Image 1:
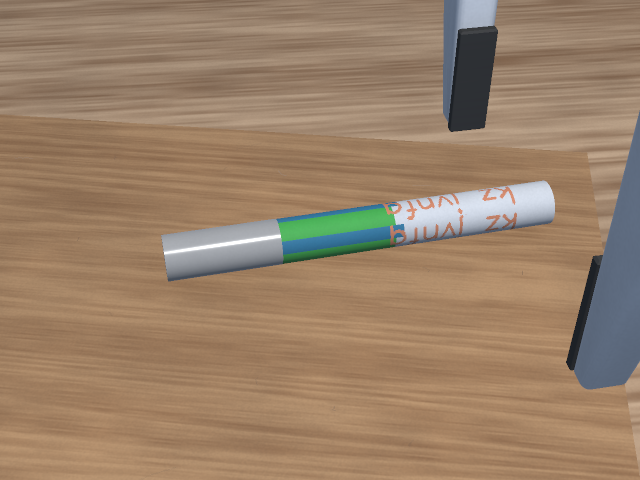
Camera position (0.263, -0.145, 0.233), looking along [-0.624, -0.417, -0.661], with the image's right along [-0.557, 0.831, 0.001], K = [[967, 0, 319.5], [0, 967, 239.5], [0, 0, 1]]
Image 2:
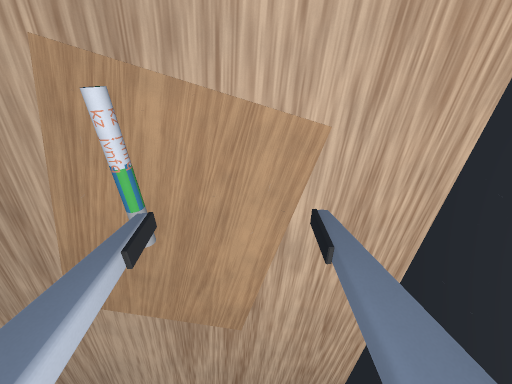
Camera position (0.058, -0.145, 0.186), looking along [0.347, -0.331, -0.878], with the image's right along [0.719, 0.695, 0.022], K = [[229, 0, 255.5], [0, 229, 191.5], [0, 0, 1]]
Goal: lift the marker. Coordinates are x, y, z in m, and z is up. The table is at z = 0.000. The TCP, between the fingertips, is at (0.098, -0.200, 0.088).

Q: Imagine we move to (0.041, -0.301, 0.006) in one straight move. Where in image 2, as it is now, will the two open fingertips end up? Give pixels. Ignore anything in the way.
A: (70, 196) and (161, 195)

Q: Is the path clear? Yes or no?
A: Yes
